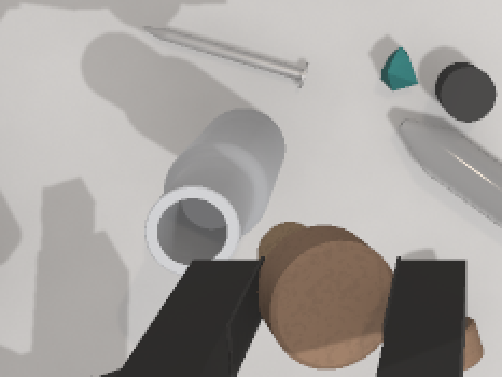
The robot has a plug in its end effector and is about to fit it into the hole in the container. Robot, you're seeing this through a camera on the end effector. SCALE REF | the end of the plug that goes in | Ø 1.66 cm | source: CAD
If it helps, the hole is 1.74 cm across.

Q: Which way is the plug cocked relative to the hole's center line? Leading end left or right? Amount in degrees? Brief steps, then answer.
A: Leading end at (288, 251)
30 mm back along its center line: (323, 291)
If it were straight, that would be at (278, 295)
The difference has a component of 44.6 px right
At about 5.56 px/mm, that's 44.6 / 5.56 = 8.0 mm
Its tail end leans asin(8.0 / 30) = 15° that way, so its leading end points left
=> Left, 15°

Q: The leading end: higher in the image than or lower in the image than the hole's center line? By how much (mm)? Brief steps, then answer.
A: Leading end at (288, 251), hole at (192, 231)
Gap along the axis ≈ 45.8 mm
Pushed straight in, it lands at (298, 205)
Its miss has a component of 23.2 px toward the top of the picture
Scale that way ≈ 3.85 px/mm
Offset = 23.2 / 3.85 = 6.0 mm
=> Higher, 6.0 mm

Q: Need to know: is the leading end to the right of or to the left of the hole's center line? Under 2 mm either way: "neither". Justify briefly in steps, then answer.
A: Leading end at (288, 251), hole at (192, 231)
Gap along the axis ≈ 45.8 mm
Pushed straight in, it lands at (298, 205)
Its miss has a component of 106.3 px right
Scale that way ≈ 4.03 px/mm
Offset = 106.3 / 4.03 = 26.4 mm
=> Right
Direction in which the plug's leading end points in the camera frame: [-0.41, -0.09, 0.91]
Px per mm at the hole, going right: 4.1
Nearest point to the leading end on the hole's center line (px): (159, 285)
